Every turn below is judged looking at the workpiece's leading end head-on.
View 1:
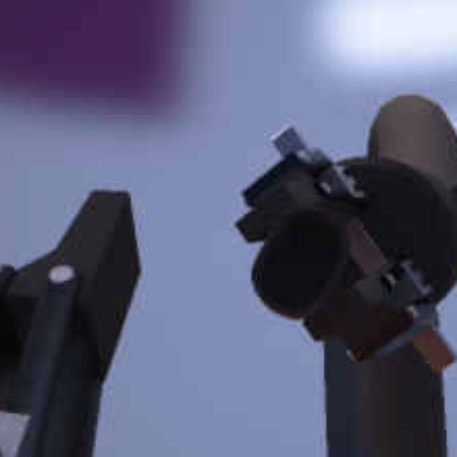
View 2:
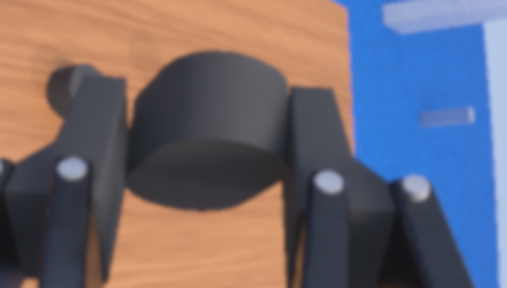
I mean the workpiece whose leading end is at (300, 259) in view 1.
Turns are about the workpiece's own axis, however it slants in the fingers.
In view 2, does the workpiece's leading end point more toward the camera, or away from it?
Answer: Away
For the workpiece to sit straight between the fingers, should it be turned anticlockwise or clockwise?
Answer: Clockwise
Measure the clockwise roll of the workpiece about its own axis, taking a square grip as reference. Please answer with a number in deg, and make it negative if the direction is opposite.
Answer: -28.3
